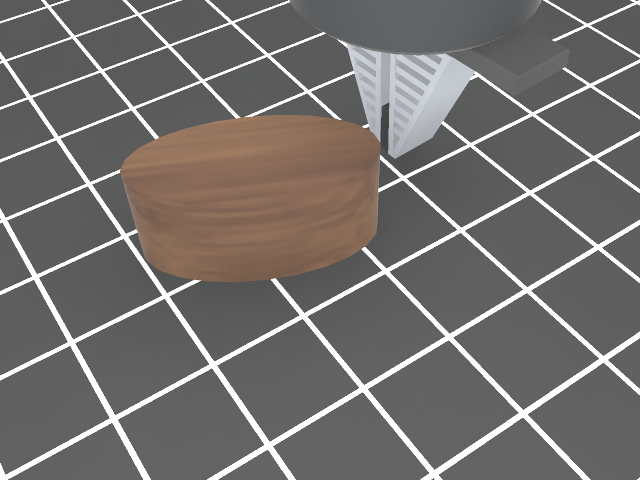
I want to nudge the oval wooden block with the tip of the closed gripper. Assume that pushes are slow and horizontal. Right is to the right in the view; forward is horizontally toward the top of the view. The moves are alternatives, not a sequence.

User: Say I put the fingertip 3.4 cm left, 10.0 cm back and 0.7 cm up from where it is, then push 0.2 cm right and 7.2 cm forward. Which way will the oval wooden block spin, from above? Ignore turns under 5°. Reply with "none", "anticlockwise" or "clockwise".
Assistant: anticlockwise

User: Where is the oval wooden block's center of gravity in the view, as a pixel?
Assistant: [256, 198]

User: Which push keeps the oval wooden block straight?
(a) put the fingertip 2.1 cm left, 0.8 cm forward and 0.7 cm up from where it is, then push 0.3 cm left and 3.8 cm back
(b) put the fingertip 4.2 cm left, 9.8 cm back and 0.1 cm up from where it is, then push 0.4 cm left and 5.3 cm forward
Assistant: (b)
